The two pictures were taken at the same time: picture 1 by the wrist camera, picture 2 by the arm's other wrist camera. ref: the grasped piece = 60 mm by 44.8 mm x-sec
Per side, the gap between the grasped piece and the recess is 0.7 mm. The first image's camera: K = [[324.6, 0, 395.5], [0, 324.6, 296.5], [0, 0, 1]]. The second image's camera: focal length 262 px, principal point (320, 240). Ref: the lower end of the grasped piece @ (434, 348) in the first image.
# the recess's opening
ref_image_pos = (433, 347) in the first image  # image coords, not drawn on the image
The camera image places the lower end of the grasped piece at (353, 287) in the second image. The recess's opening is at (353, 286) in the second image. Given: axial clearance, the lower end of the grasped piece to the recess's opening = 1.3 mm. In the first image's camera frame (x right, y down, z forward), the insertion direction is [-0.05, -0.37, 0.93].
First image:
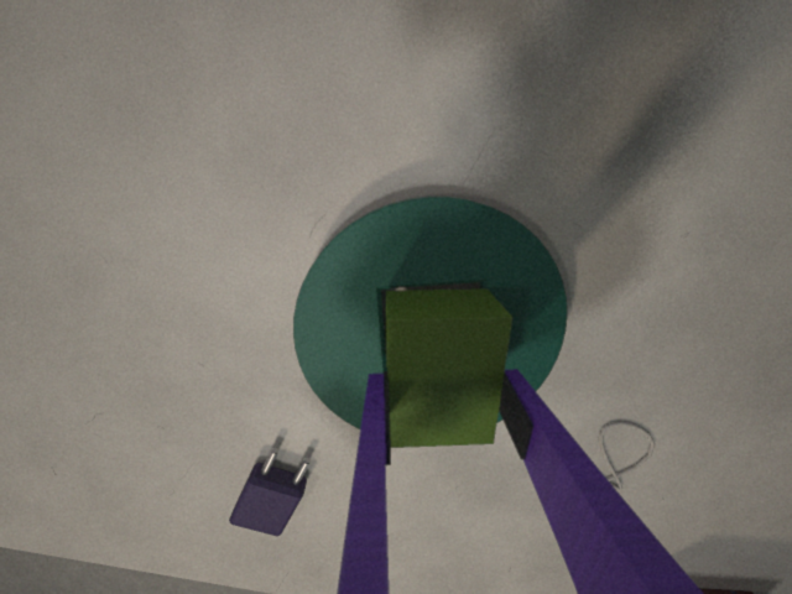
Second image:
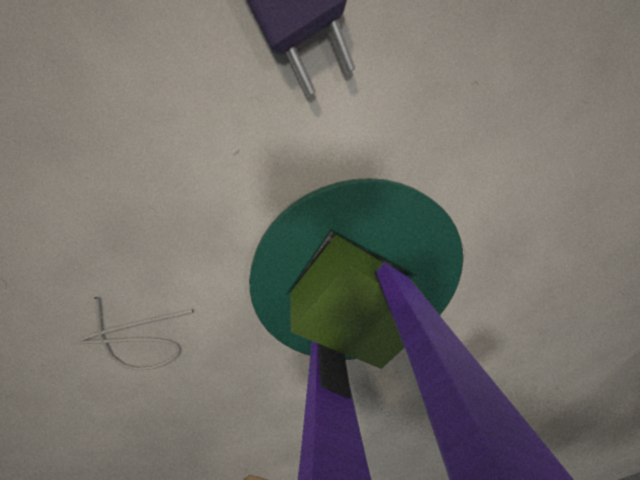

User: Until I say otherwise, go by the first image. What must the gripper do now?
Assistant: Turn the grasped piece 3° counterclockwise, as seen from its tail end. Then slide it straight in.
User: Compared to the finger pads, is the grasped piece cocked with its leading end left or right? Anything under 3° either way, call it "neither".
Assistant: neither
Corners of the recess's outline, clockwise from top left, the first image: (380, 290), (484, 283), (478, 395), (389, 402)
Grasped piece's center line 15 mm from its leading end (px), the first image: (439, 366)
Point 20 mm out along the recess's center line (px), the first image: (441, 371)
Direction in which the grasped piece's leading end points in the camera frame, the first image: [-0.05, -0.37, 0.93]
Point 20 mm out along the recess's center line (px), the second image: (361, 309)
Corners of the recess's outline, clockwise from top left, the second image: (331, 233), (415, 277), (370, 327), (289, 294)
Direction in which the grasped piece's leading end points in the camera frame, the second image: [-0.11, -0.46, 0.88]
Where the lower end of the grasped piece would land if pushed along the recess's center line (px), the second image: (353, 285)
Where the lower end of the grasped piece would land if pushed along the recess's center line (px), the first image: (433, 347)
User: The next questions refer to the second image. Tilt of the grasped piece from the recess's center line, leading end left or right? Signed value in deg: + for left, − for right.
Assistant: 0
